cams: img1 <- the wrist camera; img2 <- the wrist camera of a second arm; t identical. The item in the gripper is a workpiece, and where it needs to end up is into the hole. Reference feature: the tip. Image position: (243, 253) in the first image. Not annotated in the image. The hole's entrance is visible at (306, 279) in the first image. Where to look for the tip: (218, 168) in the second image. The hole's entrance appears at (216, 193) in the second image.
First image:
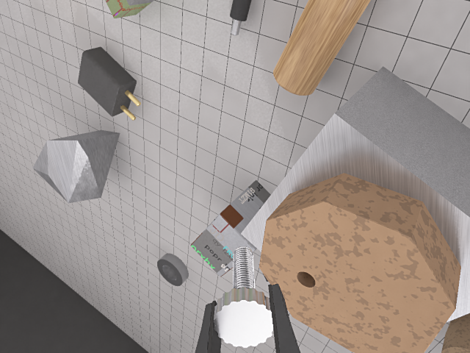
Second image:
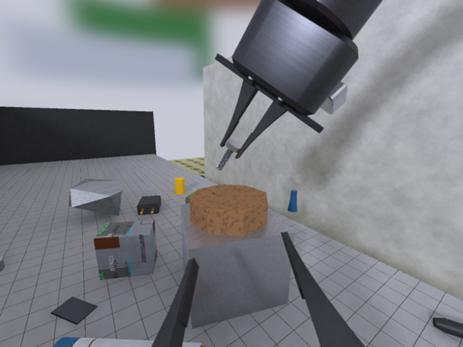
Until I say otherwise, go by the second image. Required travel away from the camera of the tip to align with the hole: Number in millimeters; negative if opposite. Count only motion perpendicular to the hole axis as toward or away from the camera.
-30.5

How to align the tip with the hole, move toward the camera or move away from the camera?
Toward

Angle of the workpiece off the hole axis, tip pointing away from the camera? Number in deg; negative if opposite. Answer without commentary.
19

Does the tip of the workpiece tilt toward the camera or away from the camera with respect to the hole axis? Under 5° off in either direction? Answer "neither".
Away

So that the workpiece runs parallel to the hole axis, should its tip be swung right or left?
Right

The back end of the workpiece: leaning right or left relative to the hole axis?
Right

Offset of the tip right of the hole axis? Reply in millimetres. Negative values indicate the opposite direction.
2.9

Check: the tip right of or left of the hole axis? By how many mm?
Right, 2.9 mm
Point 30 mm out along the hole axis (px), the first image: (275, 330)
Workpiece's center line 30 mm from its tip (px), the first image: (244, 307)
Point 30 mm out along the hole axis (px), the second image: (216, 166)
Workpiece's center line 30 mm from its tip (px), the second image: (231, 148)
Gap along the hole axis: 20.4 mm
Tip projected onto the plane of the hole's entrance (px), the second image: (218, 184)
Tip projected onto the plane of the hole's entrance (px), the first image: (266, 226)
